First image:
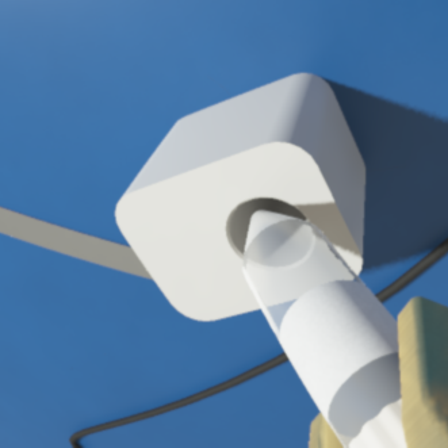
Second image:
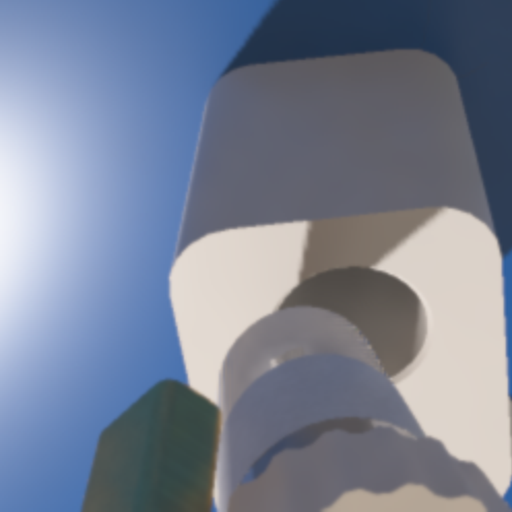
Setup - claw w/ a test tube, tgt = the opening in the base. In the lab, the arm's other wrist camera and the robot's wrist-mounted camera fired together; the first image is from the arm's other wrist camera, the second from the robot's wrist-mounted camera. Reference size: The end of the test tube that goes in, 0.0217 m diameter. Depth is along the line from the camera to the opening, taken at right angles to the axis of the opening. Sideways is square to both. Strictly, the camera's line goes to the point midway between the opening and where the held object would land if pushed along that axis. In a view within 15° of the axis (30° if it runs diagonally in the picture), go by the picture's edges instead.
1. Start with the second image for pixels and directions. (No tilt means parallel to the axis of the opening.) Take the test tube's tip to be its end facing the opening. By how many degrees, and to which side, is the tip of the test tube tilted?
5.9° to the left
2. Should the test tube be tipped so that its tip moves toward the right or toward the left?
Its tip should move toward the right.
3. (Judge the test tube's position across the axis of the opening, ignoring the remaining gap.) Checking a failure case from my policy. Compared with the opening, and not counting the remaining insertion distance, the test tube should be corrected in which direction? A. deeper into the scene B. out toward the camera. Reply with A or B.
A
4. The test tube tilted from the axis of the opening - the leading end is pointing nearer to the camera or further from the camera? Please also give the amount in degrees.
27.8° further
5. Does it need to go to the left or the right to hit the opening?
right
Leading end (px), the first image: (260, 219)
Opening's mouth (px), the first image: (270, 235)
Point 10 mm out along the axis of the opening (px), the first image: (264, 257)
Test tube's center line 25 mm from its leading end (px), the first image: (294, 271)
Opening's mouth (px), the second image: (351, 333)
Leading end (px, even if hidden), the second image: (288, 352)
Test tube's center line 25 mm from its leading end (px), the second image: (303, 402)
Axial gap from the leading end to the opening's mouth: 6.2 mm
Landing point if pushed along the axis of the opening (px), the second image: (290, 324)
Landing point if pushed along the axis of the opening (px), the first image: (264, 206)
